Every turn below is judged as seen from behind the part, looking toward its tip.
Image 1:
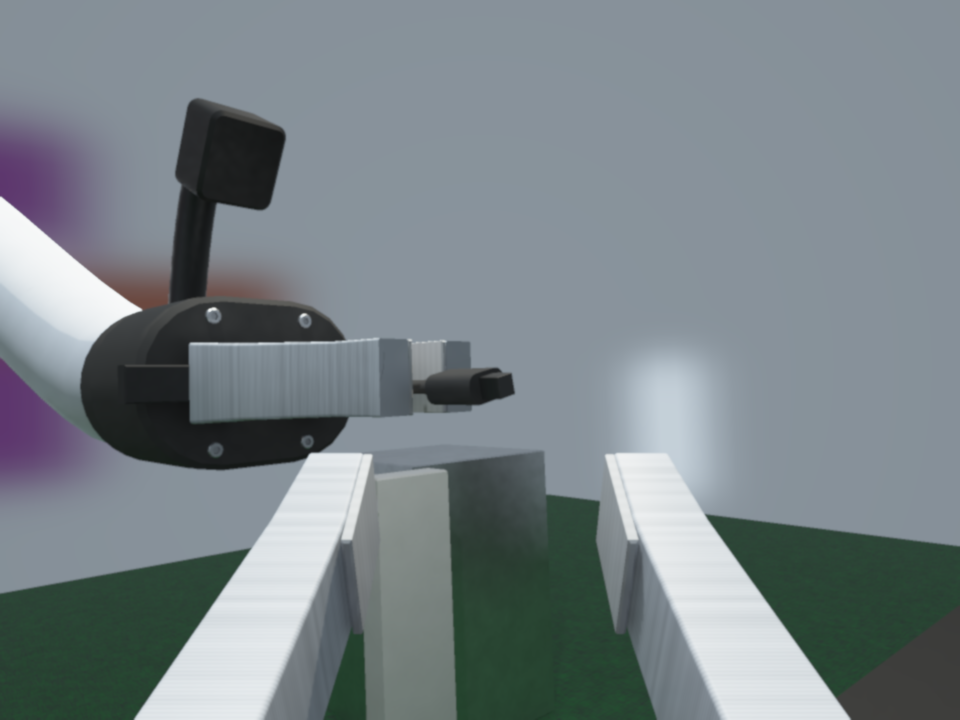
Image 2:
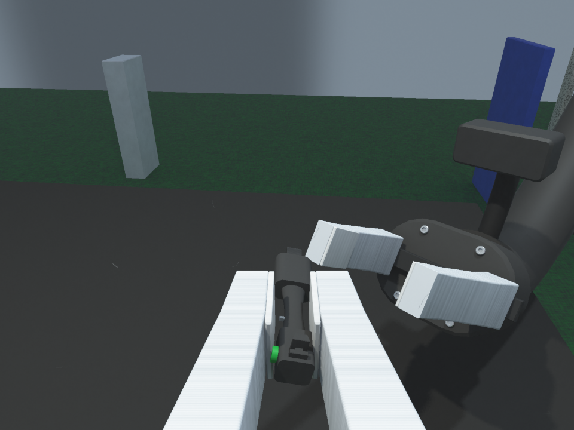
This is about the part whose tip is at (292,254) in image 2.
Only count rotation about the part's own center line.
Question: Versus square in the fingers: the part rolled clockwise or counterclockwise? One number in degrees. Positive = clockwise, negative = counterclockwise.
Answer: +12

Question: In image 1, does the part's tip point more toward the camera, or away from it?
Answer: Toward

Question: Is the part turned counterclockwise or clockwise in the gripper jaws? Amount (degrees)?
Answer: 12 deg clockwise

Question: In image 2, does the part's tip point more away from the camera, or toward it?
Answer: Away
